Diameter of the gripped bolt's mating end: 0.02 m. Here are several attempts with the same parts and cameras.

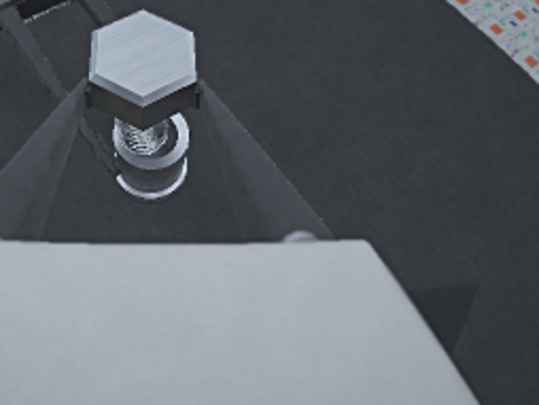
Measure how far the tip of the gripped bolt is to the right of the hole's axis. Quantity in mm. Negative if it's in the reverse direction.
-4
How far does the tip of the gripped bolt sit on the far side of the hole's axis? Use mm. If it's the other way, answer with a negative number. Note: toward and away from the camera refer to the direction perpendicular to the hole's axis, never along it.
0
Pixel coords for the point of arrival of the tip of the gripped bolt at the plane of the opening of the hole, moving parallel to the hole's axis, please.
[142, 134]

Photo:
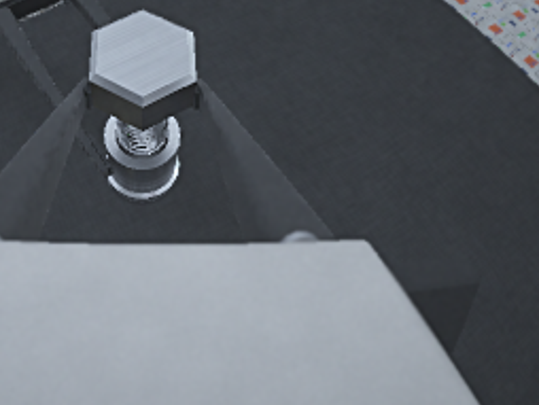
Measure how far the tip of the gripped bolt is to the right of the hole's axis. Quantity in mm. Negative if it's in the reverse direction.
0
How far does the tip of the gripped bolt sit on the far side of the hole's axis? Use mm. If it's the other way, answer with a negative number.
0
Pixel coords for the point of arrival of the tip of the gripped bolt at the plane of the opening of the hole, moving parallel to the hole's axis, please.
[142, 134]

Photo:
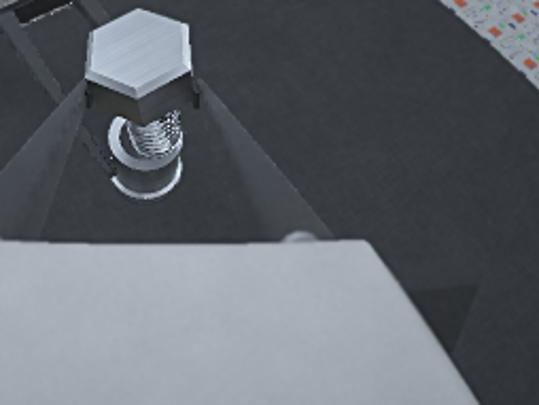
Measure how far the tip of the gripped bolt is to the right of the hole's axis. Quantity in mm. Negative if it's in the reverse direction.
4
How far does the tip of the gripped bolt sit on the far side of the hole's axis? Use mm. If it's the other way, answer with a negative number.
-3
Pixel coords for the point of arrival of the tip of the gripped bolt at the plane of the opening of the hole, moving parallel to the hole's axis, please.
[156, 144]

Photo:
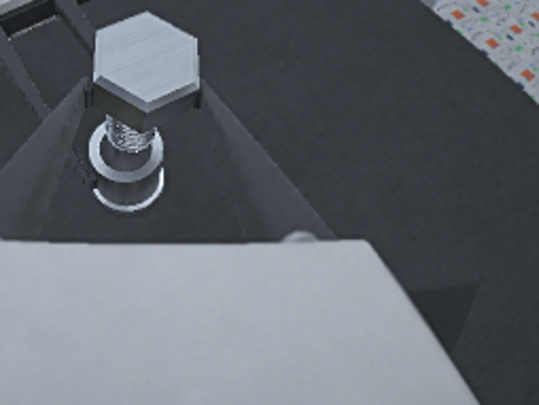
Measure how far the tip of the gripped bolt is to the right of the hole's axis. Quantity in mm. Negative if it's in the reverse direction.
2
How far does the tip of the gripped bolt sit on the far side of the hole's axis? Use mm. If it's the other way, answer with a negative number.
4
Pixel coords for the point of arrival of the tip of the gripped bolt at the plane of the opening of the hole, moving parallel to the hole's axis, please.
[130, 138]

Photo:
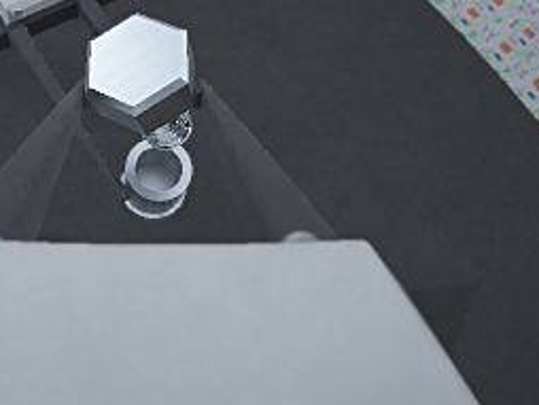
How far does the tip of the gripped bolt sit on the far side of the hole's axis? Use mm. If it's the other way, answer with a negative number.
6
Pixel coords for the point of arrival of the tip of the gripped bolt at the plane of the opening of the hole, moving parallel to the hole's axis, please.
[159, 154]

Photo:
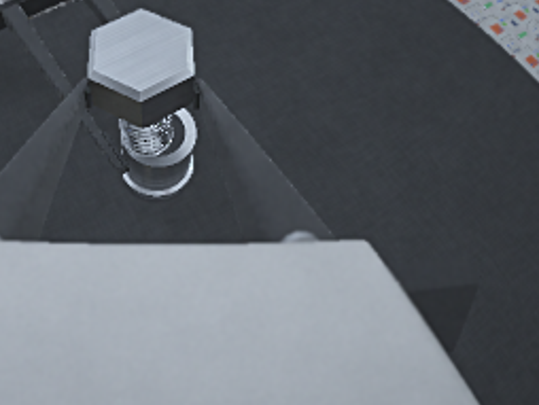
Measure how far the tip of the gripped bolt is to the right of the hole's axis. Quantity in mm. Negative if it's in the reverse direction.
-4
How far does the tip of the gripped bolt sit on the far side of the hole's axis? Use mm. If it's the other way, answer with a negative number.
-2
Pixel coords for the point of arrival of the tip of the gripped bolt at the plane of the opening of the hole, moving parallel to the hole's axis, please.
[147, 136]

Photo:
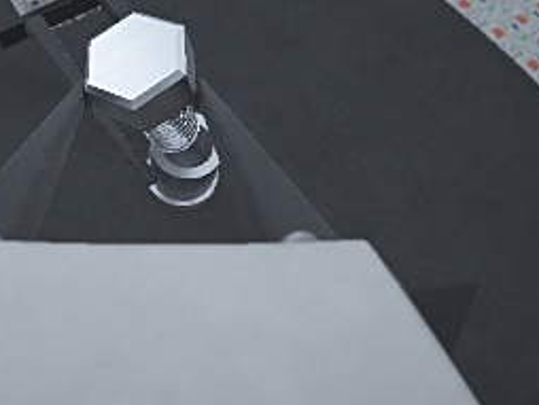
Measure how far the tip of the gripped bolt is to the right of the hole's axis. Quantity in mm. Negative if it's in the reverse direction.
-6
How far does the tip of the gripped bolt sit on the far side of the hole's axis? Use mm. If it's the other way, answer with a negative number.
1
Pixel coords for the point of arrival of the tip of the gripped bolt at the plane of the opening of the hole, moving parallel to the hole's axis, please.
[173, 139]

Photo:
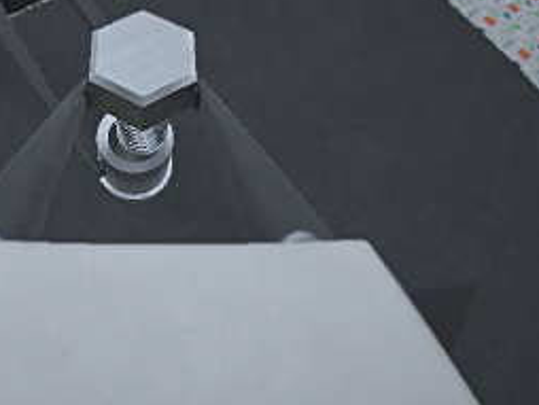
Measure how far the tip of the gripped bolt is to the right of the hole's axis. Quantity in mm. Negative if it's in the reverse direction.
3
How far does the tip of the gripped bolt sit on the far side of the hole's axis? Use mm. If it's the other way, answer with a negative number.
2
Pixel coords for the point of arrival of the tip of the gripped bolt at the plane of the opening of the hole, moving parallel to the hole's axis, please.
[142, 133]
